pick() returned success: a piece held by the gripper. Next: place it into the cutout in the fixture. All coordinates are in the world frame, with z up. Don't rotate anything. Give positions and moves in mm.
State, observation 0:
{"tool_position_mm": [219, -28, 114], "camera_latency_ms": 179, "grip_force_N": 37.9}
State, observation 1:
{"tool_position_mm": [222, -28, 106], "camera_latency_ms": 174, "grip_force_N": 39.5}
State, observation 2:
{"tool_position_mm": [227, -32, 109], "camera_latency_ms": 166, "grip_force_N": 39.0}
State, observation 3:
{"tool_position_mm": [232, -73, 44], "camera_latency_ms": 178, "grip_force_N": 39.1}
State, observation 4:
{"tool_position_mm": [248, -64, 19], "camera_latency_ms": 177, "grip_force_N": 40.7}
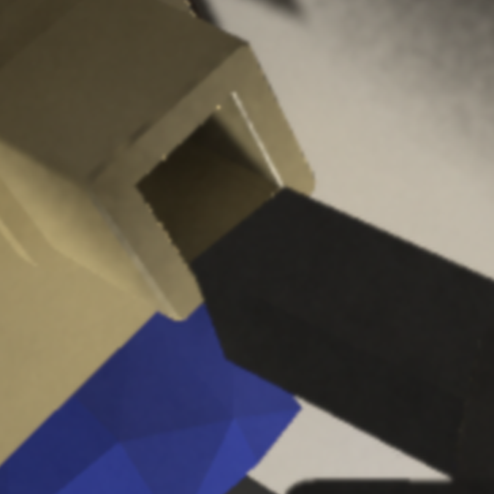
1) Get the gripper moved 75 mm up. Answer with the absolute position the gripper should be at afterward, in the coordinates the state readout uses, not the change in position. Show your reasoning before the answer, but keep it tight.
Now at [248, -64, 19]
Move by [0, 0, 75]
x: 248 + 0 = 248
y: -64 + 0 = -64
z: 19 + 75 = 94
Answer: [248, -64, 94]

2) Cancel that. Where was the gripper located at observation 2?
[227, -32, 109]
